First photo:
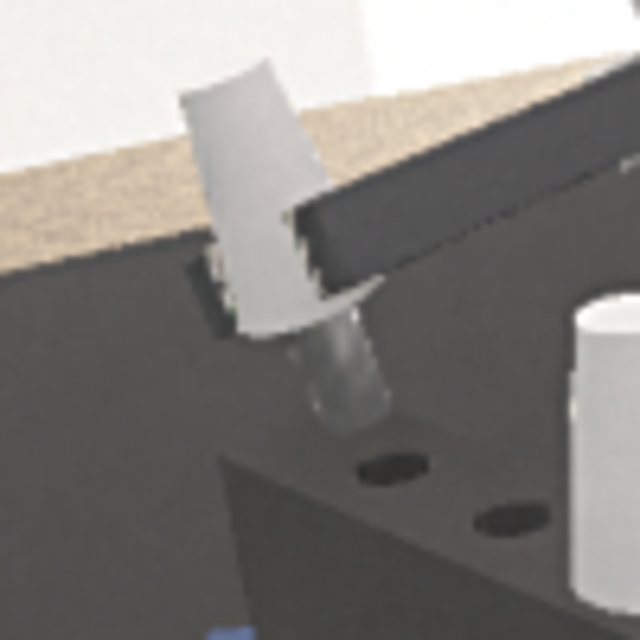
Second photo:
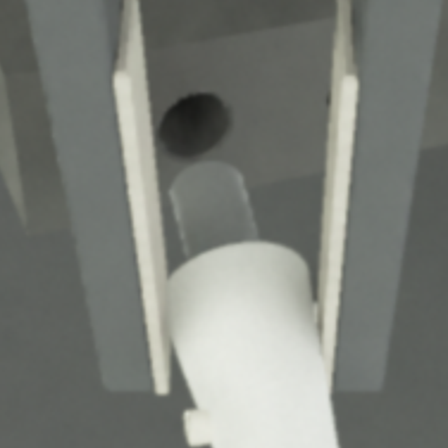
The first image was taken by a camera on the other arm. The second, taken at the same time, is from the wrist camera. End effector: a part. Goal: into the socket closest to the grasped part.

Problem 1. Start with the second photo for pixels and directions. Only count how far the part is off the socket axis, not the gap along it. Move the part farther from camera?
No
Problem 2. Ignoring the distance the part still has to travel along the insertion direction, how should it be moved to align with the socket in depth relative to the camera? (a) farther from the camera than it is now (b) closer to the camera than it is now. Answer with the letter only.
b
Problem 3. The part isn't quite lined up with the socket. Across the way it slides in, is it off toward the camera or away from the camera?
away
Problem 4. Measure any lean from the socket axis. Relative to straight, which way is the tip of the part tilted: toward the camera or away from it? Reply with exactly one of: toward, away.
toward
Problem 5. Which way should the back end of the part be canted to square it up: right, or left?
It should be canted right.
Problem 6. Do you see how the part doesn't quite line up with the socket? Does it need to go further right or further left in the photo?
It needs to go further right.
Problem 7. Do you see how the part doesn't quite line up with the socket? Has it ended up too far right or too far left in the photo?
It's ended up too far left.
